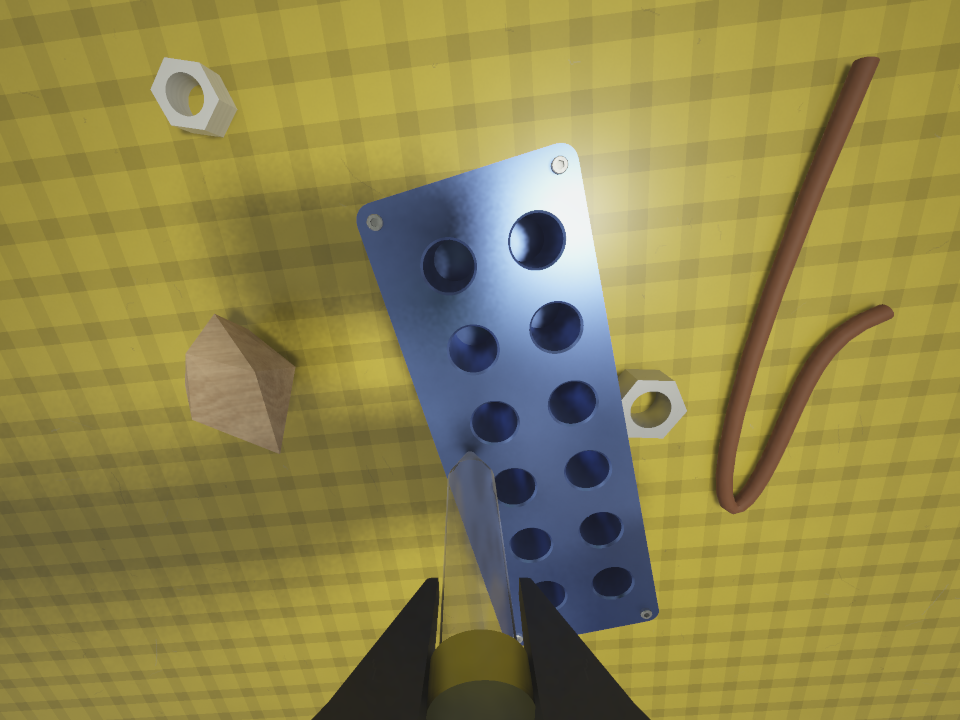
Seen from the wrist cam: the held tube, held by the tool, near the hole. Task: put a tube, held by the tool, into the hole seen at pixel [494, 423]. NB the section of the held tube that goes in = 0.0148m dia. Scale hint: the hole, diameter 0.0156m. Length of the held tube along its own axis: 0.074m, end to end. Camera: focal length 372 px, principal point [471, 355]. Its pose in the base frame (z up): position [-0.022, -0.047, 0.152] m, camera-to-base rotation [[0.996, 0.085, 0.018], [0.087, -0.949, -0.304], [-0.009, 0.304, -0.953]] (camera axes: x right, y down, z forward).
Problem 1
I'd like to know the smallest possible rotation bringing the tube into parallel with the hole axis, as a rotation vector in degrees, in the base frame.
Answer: [0, -2, 0]

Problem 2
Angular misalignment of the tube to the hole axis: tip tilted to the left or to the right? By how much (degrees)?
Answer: Left, 2°

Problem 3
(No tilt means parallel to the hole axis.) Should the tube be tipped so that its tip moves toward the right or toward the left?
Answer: Its tip should move toward the right.

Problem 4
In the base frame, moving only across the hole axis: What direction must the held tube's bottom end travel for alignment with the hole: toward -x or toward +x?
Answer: +x

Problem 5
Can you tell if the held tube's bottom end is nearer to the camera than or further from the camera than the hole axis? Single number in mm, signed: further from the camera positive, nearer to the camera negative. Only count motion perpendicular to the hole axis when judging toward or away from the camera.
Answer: 11.6

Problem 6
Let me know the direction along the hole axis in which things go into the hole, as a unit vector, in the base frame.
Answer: [0.00, 0.00, -1.00]

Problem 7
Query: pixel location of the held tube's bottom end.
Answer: [470, 456]

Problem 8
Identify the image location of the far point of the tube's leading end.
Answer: [470, 460]

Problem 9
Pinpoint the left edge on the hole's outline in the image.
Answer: [472, 424]

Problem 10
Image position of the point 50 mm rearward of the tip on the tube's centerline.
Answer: [475, 585]

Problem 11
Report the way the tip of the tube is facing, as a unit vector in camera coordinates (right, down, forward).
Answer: [-0.03, -0.31, 0.95]

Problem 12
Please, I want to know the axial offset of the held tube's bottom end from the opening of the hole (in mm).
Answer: 1.2 mm
